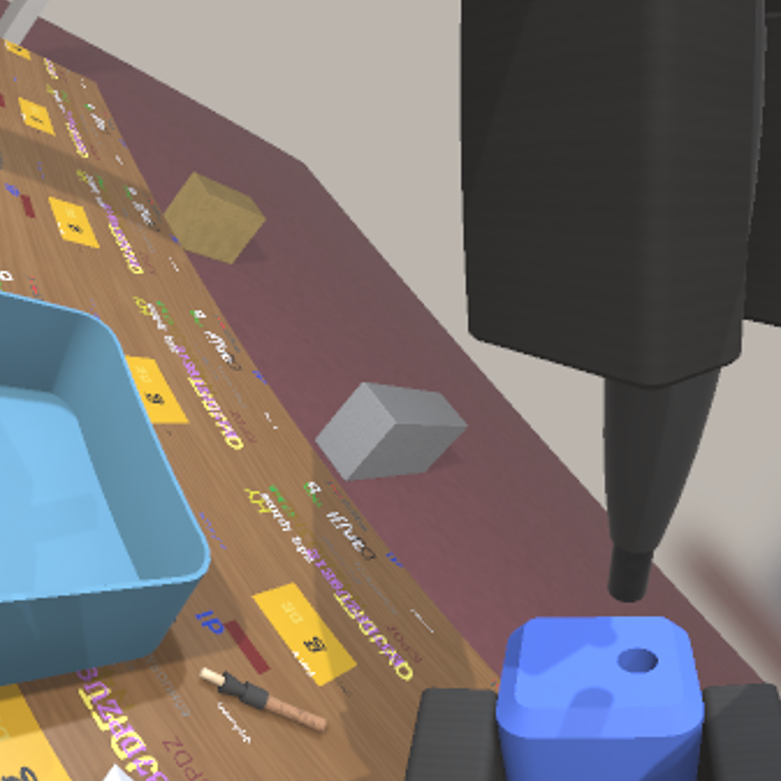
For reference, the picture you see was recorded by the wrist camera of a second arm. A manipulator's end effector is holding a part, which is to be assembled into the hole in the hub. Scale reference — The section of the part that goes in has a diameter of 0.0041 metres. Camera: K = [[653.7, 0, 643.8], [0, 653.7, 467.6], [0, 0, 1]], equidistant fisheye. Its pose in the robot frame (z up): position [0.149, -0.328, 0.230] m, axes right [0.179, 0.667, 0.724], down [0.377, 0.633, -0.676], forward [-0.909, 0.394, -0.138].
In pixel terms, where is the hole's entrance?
[637, 660]

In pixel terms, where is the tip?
[626, 589]

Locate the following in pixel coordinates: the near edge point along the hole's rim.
[637, 673]

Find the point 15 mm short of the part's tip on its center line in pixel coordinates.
[646, 469]

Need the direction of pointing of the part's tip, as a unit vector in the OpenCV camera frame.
[-0.13, 0.82, 0.56]

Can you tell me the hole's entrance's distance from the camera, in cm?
7.5 cm

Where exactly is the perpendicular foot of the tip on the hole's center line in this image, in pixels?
[639, 582]

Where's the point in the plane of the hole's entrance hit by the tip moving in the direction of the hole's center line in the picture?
[626, 668]

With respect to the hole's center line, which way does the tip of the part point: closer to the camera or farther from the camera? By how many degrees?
12° farther

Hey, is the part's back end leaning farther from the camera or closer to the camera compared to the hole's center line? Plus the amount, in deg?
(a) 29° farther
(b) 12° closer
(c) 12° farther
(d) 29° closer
b

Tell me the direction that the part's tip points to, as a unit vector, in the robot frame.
[-0.22, 0.65, -0.73]

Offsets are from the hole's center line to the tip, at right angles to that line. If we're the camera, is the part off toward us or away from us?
toward us

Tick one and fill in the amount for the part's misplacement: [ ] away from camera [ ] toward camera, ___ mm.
Toward camera, 1 mm

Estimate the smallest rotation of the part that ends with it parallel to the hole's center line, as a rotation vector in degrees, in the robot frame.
[4, -9, -9]

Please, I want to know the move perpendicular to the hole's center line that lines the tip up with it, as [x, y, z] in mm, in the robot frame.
[-1.2, 1.0, 1.1]

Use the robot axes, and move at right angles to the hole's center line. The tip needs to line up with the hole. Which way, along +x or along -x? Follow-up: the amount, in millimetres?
1 mm -x

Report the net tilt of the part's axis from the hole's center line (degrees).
13
